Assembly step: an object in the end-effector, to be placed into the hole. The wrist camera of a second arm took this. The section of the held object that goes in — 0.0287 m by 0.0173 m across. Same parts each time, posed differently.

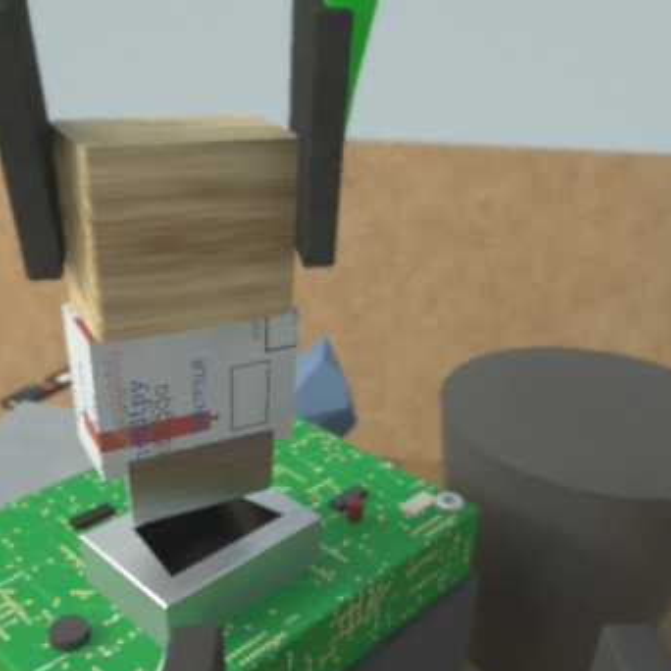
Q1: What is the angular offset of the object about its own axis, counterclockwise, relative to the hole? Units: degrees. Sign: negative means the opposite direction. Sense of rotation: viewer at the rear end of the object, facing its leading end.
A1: -16.2

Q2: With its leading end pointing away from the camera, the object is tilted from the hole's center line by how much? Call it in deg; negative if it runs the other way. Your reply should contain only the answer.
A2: 2.1

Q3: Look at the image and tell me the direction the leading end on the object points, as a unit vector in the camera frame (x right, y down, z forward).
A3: [-0.07, 0.83, 0.56]

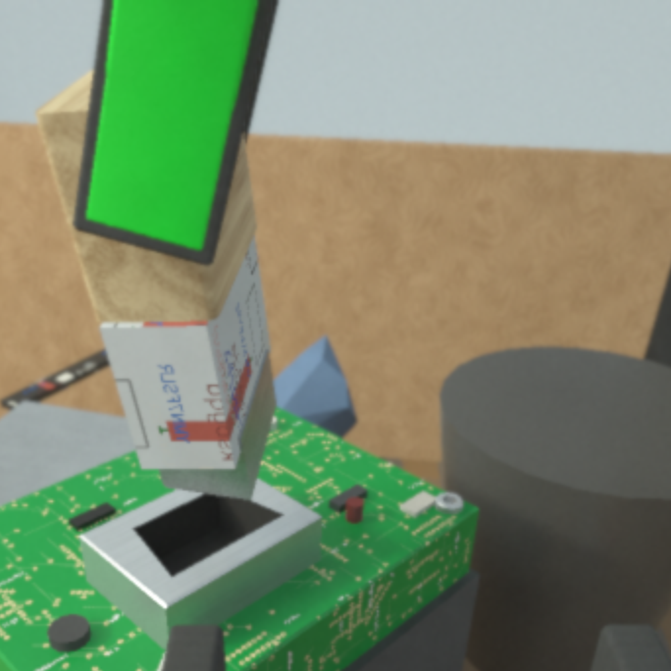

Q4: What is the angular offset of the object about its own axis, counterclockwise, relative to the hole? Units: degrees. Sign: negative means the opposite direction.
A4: 37.8

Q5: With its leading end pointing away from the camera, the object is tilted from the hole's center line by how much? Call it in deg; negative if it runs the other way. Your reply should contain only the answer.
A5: 6.0

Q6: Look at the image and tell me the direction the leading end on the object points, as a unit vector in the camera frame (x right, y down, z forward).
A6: [0.08, 0.77, 0.63]

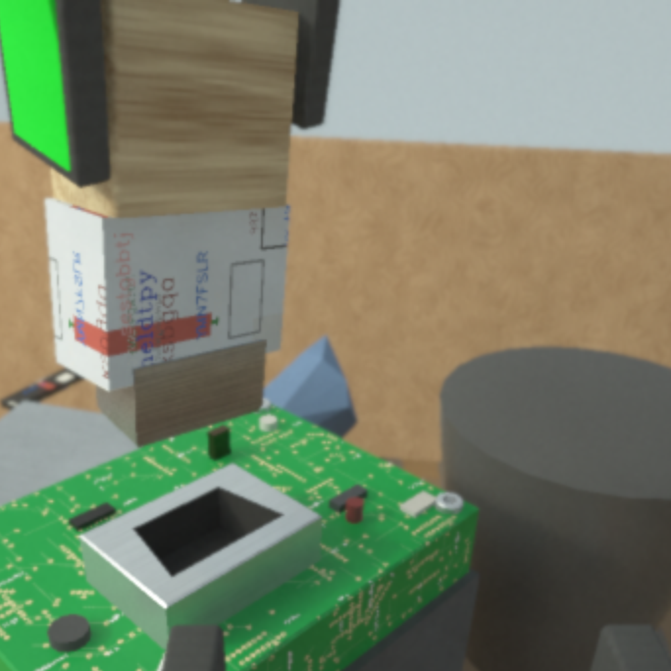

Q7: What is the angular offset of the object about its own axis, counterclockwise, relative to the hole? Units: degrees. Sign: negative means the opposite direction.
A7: 0.0

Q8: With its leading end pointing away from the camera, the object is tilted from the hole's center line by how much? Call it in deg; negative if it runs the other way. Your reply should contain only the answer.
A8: -4.3

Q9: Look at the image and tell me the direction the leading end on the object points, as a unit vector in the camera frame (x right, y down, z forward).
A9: [-0.09, 0.89, 0.45]
